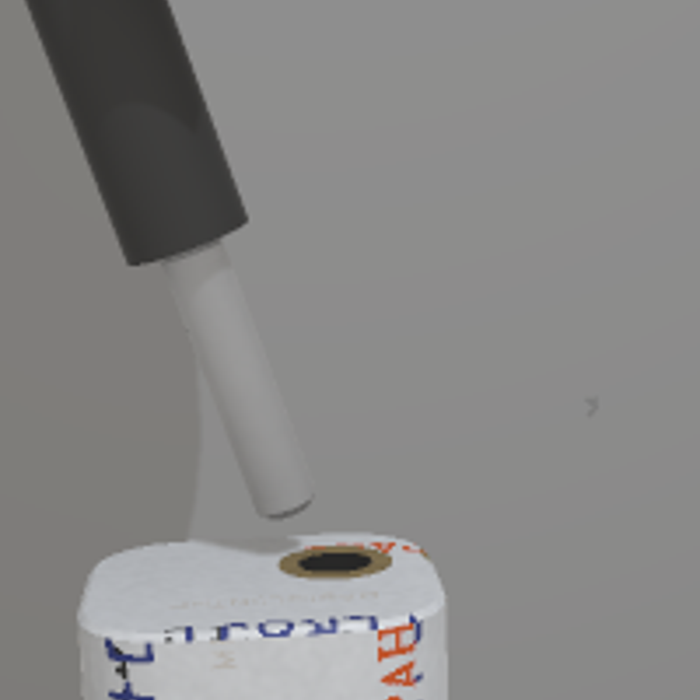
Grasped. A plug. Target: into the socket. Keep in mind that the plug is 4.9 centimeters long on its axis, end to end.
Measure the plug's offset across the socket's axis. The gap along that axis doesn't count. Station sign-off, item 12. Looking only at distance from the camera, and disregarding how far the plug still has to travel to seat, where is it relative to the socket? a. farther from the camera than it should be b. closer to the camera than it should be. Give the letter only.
a
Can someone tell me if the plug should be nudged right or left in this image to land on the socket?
It should be nudged right.
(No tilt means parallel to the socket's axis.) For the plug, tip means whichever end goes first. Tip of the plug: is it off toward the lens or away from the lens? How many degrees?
Away from the lens, 2°
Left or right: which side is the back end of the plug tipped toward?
Left
